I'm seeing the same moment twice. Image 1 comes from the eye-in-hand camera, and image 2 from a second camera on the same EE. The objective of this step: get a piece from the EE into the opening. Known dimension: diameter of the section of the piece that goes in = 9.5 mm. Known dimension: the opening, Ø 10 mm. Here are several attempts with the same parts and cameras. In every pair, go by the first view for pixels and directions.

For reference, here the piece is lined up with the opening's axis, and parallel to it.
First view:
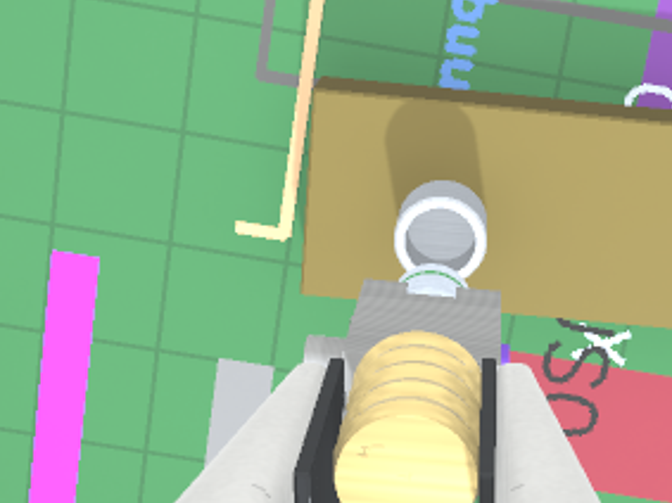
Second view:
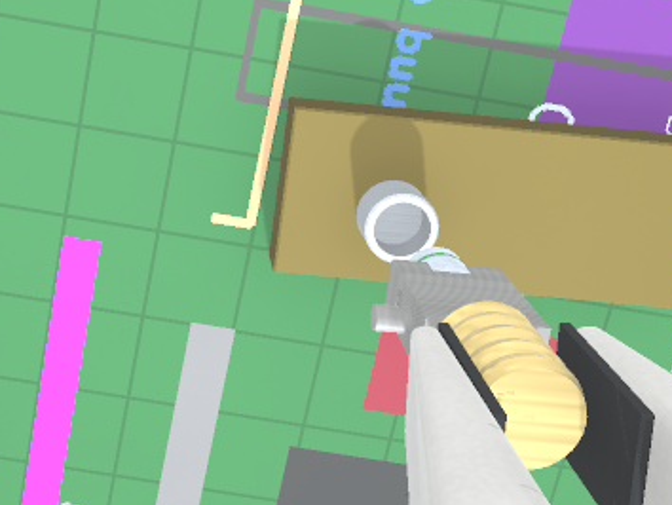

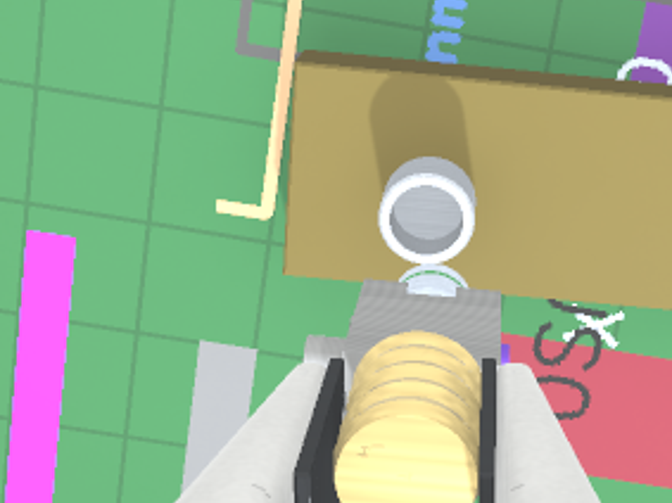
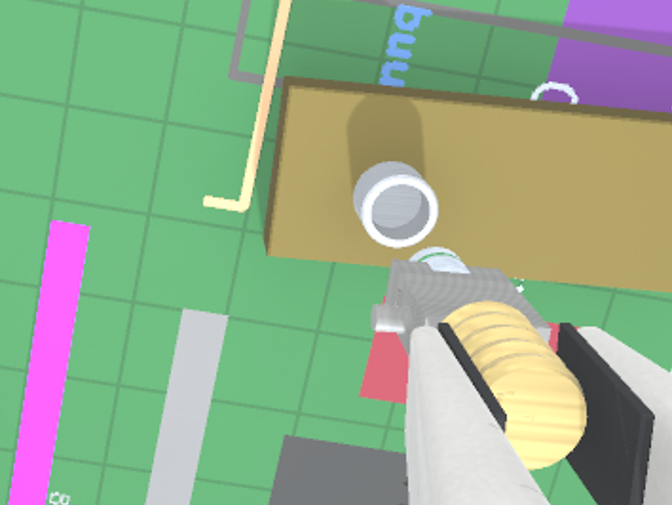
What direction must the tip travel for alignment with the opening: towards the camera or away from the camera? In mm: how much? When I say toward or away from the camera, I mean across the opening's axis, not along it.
towards, 4.2 mm

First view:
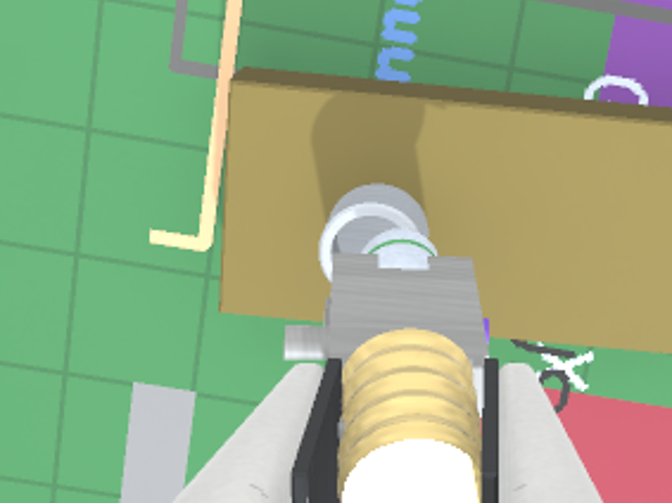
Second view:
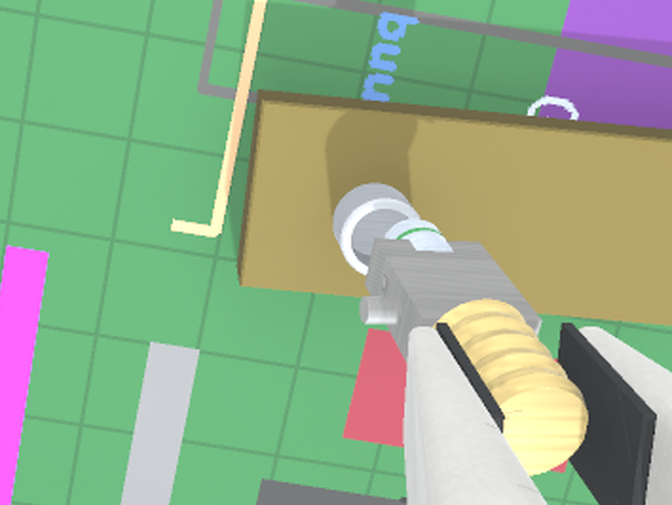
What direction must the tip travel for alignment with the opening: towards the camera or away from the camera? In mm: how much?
away, 1.0 mm

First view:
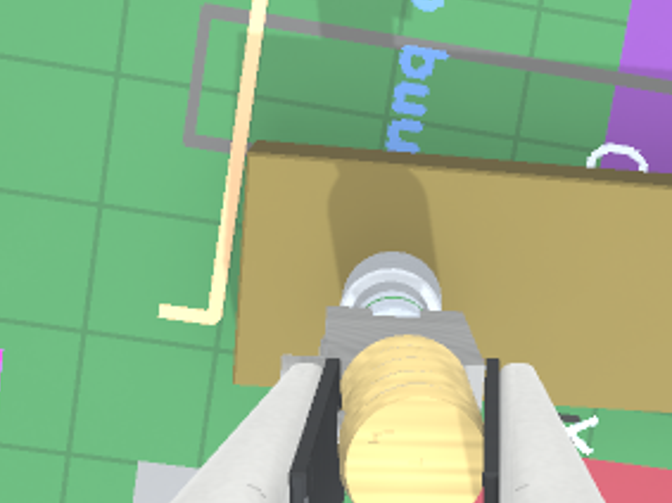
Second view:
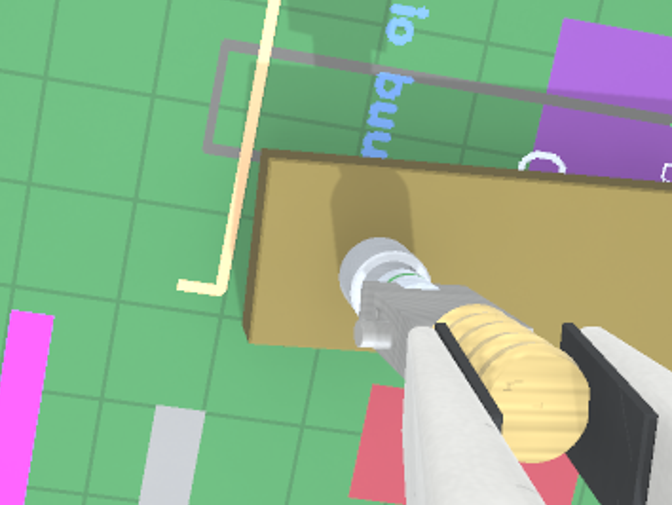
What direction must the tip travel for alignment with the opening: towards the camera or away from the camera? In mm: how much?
0.0 mm

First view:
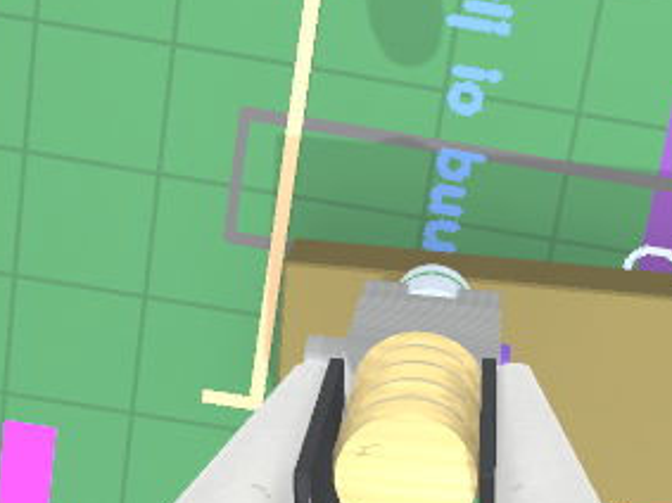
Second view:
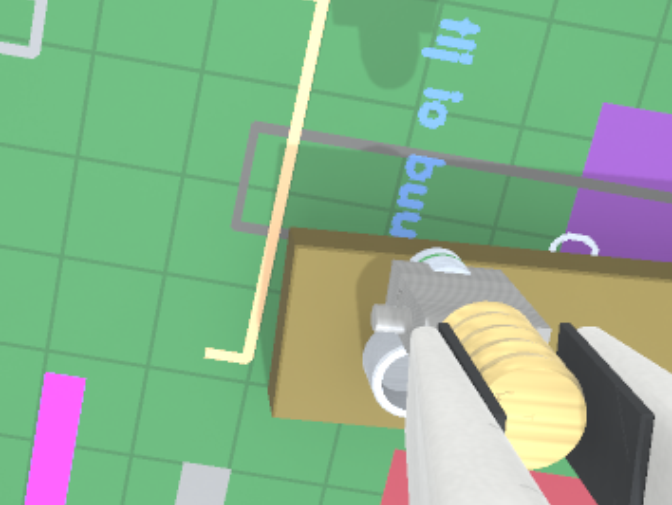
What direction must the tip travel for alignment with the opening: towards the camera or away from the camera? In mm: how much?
away, 18.8 mm
